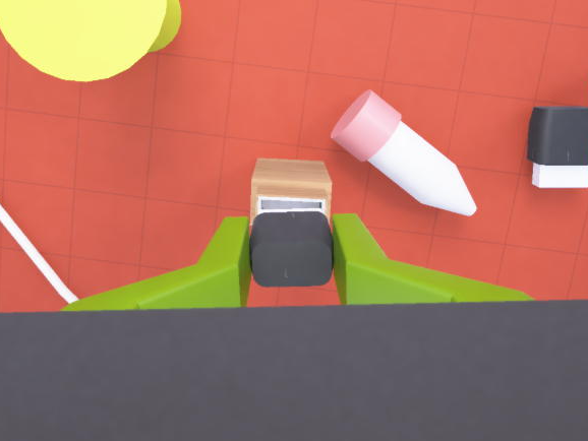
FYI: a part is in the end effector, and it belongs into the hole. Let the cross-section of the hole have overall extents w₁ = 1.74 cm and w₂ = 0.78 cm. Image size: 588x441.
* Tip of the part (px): [290, 221]
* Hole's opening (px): [290, 213]
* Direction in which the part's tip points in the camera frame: [0.03, -0.14, 0.99]
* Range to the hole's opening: 13.4 cm
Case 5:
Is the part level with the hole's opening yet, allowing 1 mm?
No
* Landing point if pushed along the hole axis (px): [290, 217]
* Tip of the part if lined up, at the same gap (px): [291, 217]
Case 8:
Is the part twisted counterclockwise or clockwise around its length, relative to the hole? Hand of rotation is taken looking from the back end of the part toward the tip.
Counterclockwise
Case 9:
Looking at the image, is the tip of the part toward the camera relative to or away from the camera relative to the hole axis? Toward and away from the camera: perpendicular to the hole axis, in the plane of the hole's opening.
Away
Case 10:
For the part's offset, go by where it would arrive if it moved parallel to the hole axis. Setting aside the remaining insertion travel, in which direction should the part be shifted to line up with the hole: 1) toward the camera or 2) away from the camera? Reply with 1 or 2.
1
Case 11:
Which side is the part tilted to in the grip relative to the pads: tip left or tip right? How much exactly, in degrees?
0 deg
